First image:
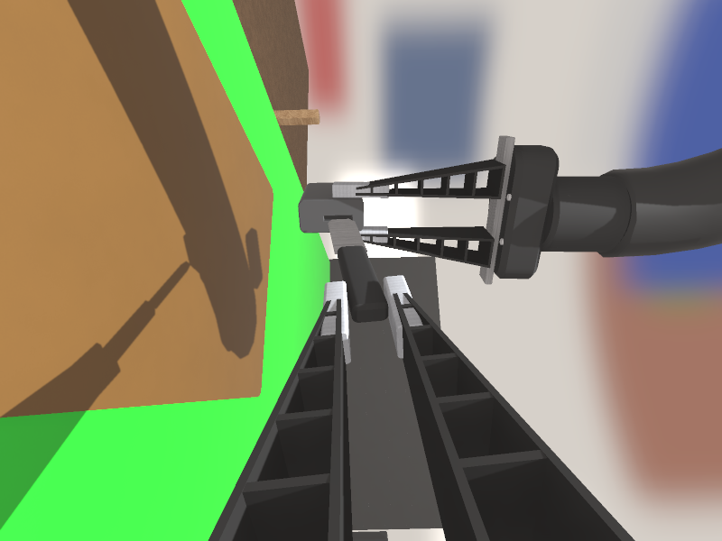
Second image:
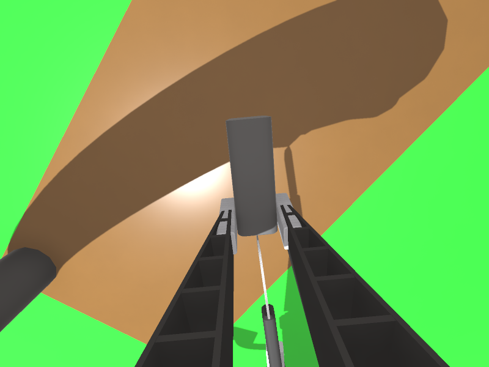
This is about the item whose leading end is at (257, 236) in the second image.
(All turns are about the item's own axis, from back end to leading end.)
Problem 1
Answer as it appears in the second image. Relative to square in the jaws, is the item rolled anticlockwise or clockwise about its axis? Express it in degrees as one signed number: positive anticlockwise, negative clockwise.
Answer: 5
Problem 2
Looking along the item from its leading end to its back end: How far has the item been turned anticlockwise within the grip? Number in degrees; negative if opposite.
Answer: 5
